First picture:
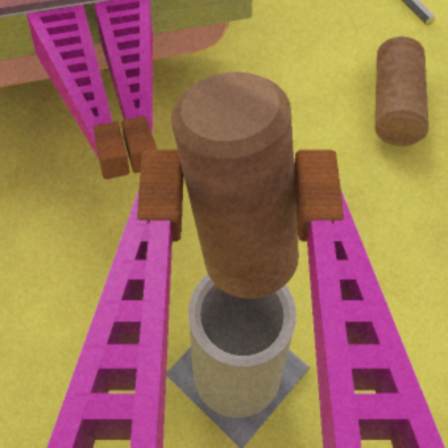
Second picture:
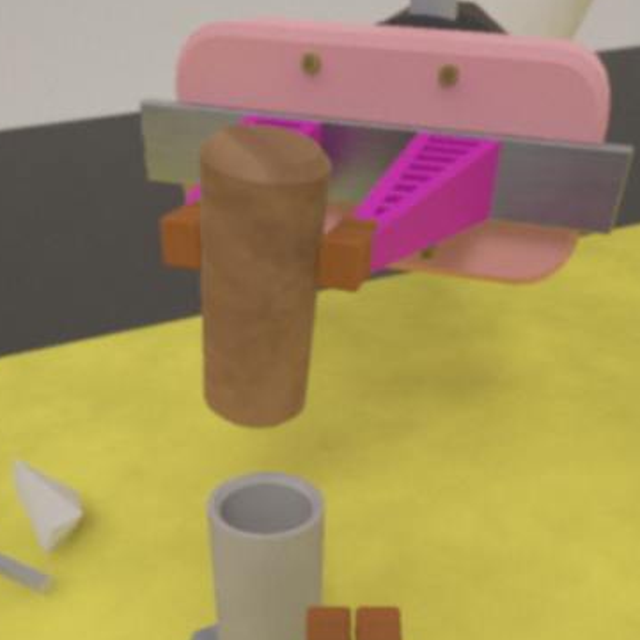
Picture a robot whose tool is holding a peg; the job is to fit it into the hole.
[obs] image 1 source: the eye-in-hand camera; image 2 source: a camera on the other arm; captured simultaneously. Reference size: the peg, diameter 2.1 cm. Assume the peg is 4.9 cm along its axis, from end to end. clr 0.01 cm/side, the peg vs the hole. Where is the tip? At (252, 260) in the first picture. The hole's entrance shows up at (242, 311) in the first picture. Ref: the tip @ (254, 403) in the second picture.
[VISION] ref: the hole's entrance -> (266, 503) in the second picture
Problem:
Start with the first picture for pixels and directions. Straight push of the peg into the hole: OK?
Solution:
Not yet. Tilt the peg's tail end 8° to the right and 6° toward the viewer, pivoting on its tip. Shift the peg 1.1 mm to the left and 1.8 mm toward the viewer. Then push it straight in.
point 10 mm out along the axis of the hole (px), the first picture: (243, 295)
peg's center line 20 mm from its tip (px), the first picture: (244, 206)
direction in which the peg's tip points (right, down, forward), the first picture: [0.11, 0.70, 0.71]
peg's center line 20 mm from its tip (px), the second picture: (258, 314)
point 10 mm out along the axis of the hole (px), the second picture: (265, 466)
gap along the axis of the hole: 25.8 mm
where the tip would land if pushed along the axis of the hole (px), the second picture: (258, 505)
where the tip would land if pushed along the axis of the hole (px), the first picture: (247, 305)
